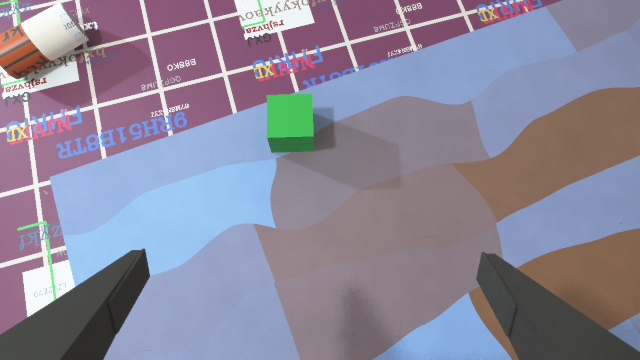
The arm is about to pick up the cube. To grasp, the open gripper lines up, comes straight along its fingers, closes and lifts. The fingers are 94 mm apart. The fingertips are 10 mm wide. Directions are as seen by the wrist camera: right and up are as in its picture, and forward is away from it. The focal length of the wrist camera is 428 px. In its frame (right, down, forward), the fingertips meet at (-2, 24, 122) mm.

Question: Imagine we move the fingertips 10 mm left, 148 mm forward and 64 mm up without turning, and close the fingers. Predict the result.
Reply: It's held firmly, and lifts cleanly.

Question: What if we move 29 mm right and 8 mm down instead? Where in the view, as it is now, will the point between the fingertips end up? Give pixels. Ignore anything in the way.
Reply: (417, 292)

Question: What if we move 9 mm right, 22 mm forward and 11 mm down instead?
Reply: (341, 285)

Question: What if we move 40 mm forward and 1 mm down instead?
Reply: (315, 246)

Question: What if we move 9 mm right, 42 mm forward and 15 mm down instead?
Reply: (340, 280)

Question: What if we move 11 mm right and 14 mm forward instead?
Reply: (349, 255)

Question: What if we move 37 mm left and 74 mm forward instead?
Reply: (235, 232)
